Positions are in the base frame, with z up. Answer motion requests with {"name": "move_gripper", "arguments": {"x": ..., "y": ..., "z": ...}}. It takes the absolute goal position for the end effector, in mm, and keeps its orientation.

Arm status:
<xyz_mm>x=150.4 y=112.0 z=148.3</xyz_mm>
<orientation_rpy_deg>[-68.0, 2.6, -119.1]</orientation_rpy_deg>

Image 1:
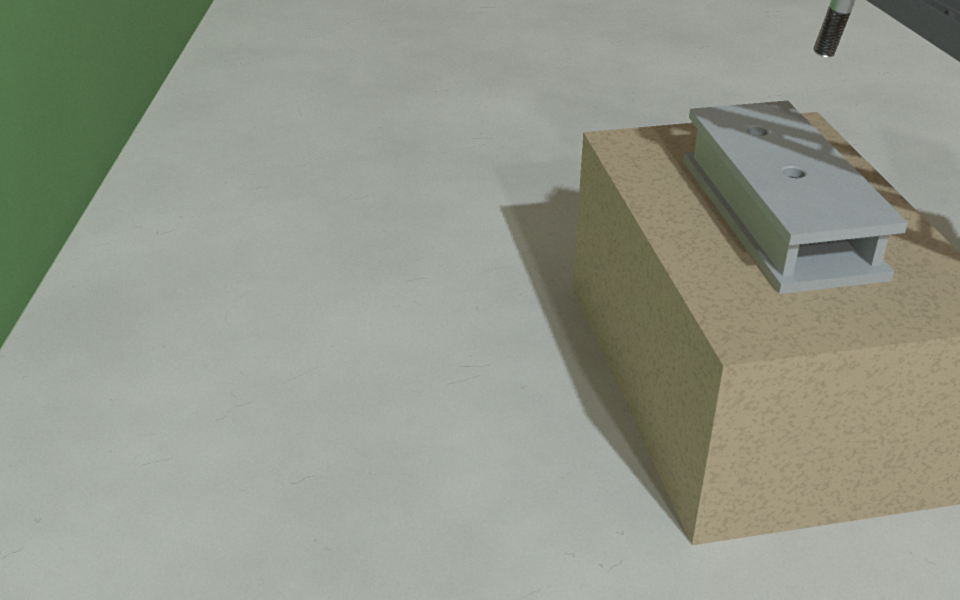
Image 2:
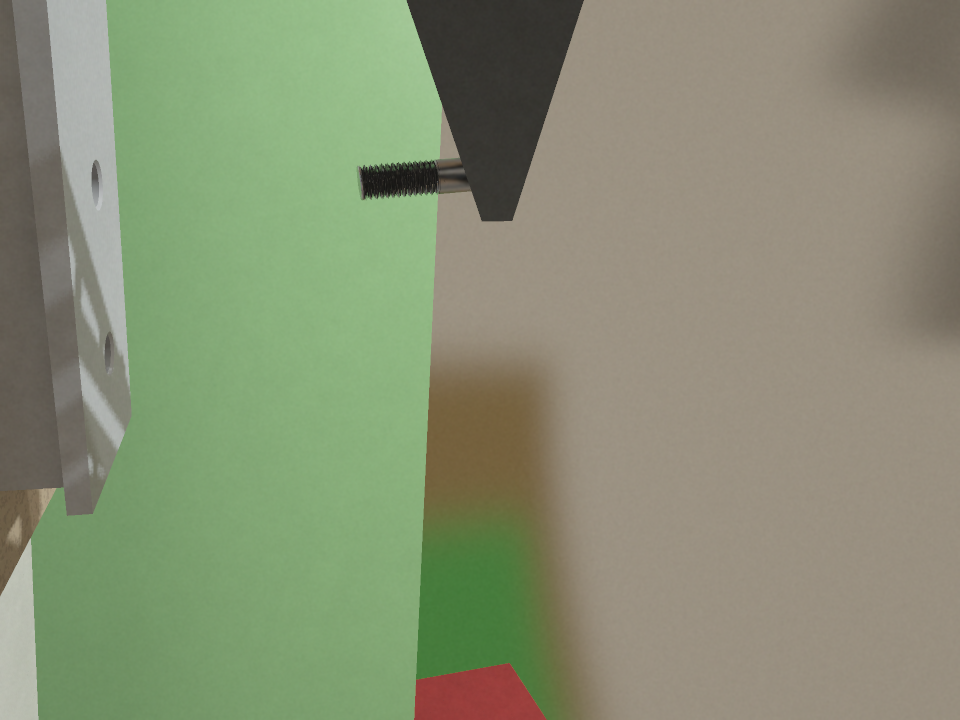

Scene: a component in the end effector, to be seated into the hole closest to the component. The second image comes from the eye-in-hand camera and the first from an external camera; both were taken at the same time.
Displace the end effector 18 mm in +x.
{"name": "move_gripper", "arguments": {"x": 168.4, "y": 112.0, "z": 148.3}}

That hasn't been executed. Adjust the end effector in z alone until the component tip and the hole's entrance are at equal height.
{"name": "move_gripper", "arguments": {"x": 150.4, "y": 112.0, "z": 109.9}}
